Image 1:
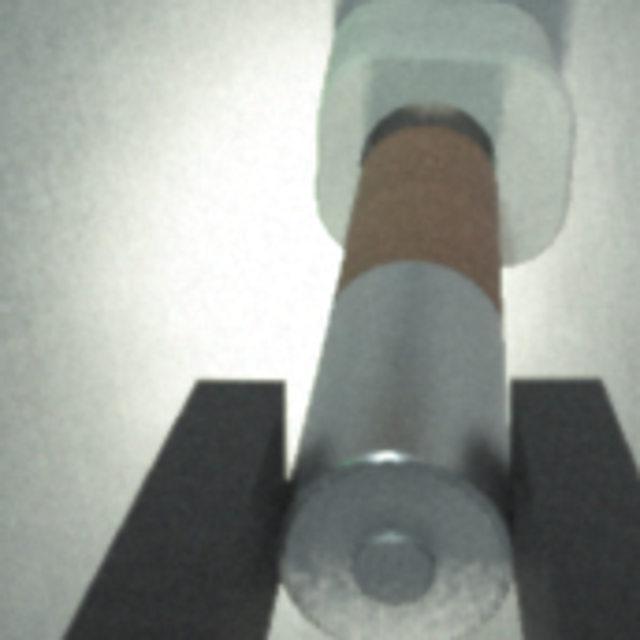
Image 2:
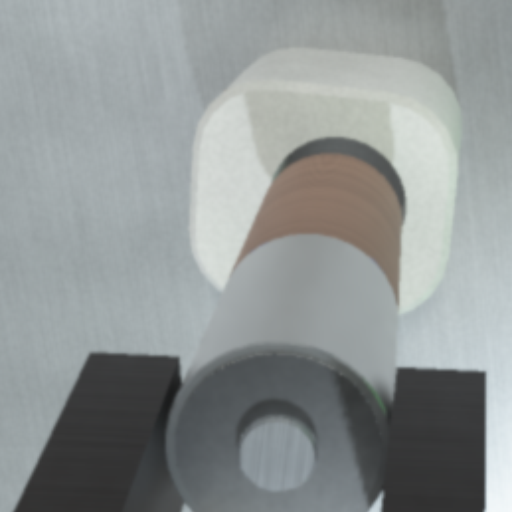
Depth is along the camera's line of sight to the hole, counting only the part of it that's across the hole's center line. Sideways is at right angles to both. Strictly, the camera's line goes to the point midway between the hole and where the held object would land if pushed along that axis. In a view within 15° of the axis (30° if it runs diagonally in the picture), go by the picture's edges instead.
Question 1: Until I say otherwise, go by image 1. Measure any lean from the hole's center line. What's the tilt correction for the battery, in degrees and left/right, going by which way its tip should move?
3.5° left
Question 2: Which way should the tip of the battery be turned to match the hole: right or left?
Left
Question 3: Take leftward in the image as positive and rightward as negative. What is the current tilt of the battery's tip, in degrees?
-3.5°
